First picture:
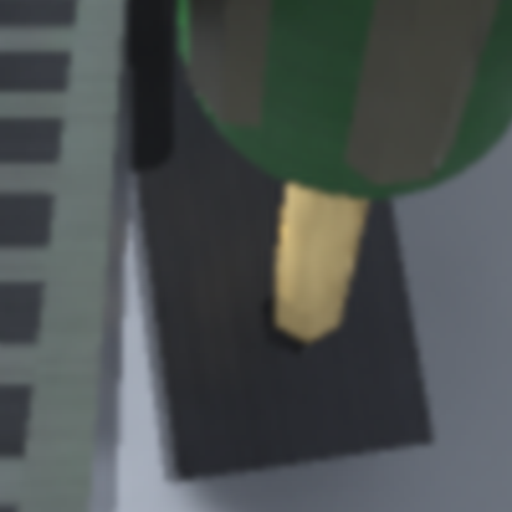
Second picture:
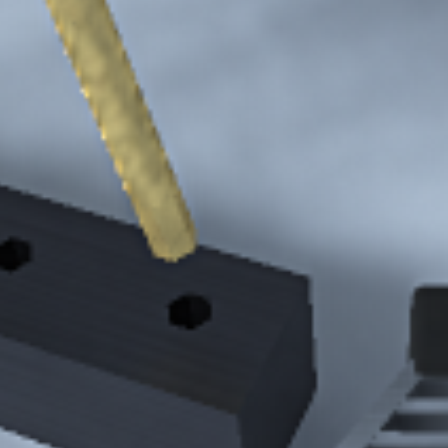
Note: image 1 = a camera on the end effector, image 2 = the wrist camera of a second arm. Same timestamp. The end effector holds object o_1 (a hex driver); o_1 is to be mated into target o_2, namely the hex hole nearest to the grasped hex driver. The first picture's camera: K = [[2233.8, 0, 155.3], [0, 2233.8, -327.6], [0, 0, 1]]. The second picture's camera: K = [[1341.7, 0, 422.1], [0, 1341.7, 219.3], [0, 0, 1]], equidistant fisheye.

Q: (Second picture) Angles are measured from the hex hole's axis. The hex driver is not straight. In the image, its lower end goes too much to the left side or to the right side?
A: right

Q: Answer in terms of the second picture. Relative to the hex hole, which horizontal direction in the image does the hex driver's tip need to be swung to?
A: Left

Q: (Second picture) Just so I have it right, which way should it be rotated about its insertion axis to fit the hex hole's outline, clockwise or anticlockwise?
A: Anticlockwise

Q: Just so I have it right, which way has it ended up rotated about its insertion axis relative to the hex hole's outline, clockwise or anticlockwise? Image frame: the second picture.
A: Clockwise

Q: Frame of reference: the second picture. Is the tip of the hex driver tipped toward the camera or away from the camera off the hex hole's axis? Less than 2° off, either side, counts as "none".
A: Toward

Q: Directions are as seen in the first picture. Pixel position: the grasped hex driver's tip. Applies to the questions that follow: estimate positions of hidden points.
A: [307, 307]

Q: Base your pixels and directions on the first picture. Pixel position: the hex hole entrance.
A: [293, 318]

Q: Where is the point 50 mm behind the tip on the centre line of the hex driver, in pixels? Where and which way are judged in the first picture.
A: [340, 123]

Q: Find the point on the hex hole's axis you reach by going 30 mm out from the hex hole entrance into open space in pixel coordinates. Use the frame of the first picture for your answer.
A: [328, 295]

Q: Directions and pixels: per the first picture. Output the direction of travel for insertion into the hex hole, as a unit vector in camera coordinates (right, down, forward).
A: [-0.04, 0.34, 0.94]

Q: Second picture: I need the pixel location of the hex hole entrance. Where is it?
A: [189, 311]

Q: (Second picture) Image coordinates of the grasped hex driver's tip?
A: [176, 245]

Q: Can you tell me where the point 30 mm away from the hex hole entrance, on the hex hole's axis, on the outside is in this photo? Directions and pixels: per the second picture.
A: [163, 156]

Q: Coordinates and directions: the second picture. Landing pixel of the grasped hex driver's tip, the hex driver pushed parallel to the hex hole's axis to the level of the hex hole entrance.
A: [188, 311]

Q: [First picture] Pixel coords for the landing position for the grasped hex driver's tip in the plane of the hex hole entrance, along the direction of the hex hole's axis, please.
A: [292, 317]
